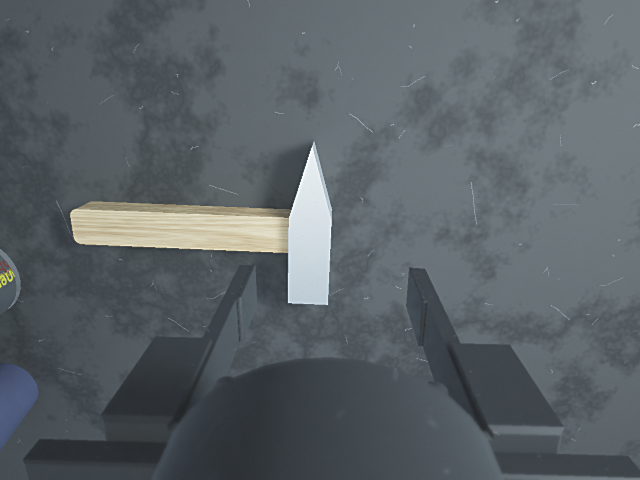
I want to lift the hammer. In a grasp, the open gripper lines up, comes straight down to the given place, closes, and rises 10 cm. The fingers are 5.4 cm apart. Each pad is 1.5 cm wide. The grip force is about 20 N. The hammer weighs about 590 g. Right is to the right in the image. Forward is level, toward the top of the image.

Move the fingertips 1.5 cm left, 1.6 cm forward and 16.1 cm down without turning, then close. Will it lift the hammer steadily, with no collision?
No

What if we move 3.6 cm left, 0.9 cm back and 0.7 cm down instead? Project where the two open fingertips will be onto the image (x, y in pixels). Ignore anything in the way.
(166, 295) and (307, 298)

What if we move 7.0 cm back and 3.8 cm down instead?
(275, 381) and (386, 384)
